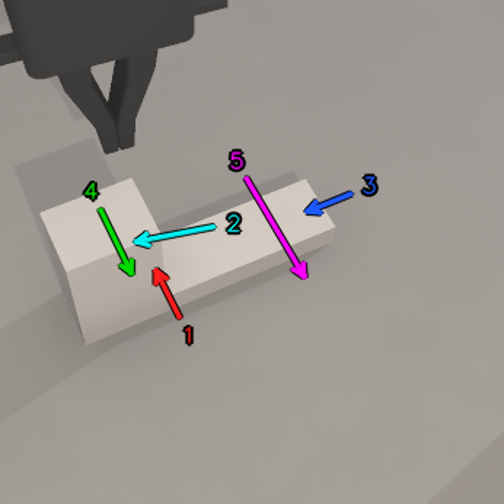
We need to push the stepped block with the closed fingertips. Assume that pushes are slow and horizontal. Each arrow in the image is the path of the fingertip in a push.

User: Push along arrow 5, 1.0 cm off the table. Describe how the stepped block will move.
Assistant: It slides, and turns clockwise by about 35° (seen from above).
